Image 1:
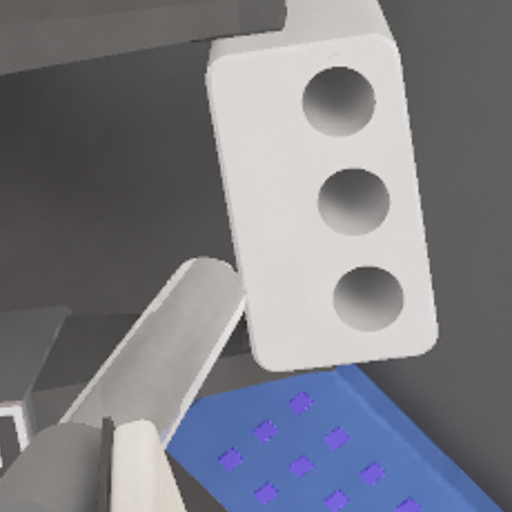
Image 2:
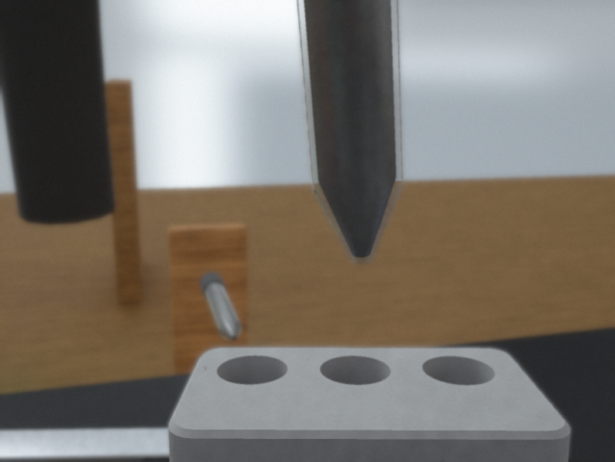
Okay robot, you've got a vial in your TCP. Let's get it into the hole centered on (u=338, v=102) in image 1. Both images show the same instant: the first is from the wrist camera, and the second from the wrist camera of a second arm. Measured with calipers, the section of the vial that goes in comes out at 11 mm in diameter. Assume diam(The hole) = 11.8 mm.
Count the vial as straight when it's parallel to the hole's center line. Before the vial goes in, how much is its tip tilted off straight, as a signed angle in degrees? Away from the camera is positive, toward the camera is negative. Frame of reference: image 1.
+3.6°
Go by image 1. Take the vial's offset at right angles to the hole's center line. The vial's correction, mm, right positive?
18.6 mm
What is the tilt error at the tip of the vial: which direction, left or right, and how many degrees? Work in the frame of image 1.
Right, 11.1°
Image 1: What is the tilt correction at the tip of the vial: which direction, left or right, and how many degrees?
Left, 11.1°
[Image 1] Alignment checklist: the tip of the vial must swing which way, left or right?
left
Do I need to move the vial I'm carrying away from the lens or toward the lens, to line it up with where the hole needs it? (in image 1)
I need to move it toward the lens.
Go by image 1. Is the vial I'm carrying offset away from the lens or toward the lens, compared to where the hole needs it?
It's offset away from the lens.
